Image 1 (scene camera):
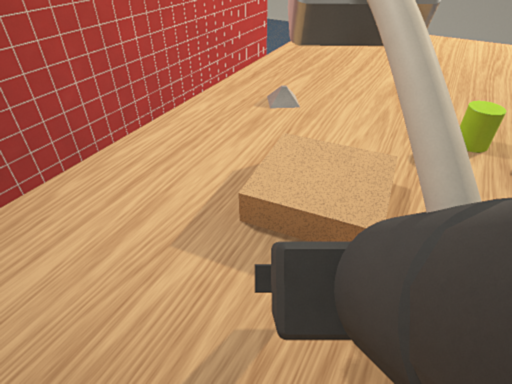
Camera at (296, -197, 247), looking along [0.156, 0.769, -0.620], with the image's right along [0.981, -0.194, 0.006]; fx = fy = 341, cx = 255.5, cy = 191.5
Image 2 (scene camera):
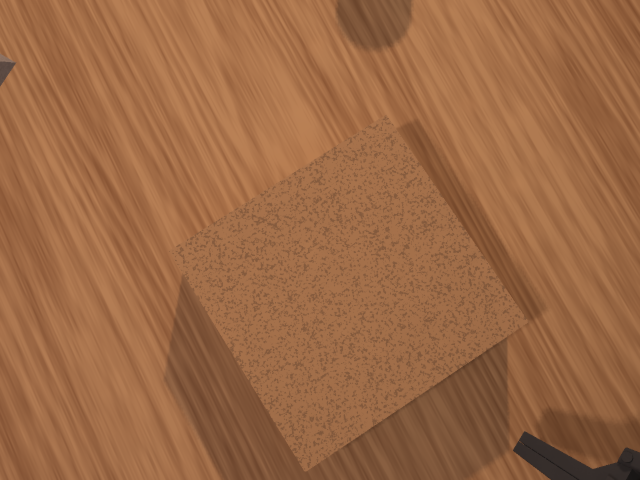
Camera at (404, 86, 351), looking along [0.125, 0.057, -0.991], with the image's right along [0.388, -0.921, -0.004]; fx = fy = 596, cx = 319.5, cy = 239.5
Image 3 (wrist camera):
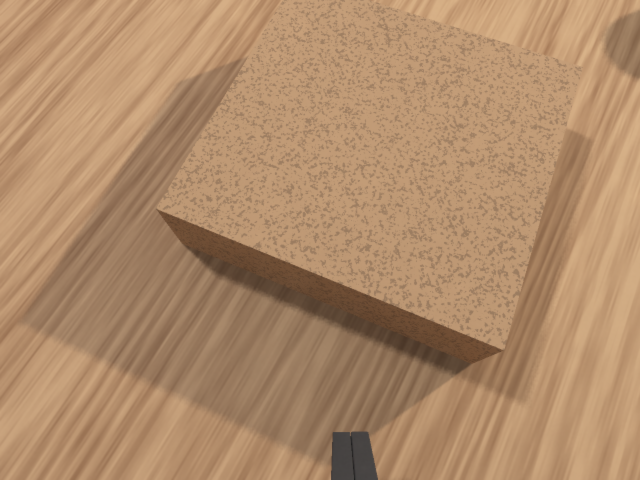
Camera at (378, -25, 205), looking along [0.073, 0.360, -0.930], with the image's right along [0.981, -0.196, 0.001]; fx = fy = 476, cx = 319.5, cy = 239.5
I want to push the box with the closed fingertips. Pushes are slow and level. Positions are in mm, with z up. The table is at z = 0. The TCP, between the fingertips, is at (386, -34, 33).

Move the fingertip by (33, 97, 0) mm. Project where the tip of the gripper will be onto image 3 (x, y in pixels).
(376, 181)

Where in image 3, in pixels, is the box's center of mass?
(378, 157)

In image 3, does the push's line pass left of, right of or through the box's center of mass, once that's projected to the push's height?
Through it

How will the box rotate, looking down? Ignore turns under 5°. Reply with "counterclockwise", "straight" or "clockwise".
straight

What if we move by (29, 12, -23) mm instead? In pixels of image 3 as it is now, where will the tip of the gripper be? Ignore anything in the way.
(413, 401)

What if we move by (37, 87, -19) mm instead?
(387, 220)

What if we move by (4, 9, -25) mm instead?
(351, 423)

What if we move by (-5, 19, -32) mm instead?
(322, 402)
